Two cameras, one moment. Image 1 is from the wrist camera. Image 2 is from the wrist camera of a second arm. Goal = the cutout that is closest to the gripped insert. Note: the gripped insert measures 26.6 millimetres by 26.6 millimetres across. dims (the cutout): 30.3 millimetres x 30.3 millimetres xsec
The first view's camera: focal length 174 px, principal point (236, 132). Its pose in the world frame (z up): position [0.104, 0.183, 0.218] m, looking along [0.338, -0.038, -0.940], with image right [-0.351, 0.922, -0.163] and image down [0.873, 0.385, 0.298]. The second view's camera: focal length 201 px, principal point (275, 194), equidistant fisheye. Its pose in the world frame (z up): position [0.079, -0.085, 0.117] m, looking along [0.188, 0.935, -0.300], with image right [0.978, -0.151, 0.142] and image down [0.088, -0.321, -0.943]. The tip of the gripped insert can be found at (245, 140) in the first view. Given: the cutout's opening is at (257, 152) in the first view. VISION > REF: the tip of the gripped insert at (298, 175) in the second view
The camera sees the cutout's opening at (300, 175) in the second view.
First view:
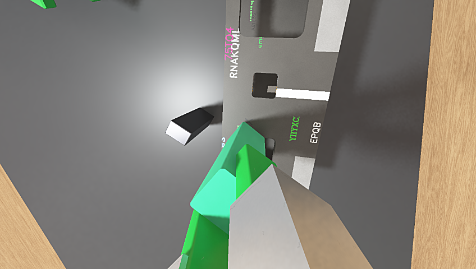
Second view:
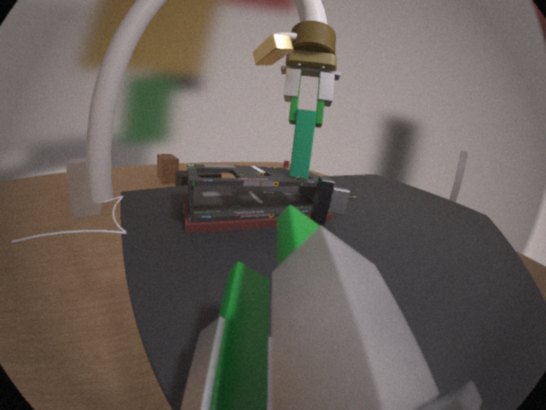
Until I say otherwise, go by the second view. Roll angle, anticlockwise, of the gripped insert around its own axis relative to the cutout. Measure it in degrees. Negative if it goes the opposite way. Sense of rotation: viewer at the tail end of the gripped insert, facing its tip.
-35

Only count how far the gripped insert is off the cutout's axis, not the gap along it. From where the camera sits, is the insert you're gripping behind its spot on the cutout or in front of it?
In front

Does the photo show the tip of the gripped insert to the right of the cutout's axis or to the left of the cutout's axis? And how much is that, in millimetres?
left, 2.9 mm

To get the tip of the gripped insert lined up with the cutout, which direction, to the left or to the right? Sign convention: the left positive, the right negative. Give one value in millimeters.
-2.9

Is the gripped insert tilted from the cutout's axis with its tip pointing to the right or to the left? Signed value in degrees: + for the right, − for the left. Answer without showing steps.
+2

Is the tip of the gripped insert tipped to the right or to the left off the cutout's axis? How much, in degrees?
right, 2 degrees
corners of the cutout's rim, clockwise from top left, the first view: (243, 135), (275, 139), (271, 167), (241, 163)
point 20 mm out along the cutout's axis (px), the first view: (256, 161)
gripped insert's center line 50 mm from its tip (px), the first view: (239, 163)
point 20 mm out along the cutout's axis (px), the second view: (303, 162)
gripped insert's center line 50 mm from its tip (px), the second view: (303, 140)
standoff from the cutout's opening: 3.1 mm
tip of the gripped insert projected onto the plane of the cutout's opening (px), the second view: (298, 177)
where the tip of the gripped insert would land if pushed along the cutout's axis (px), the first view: (246, 138)
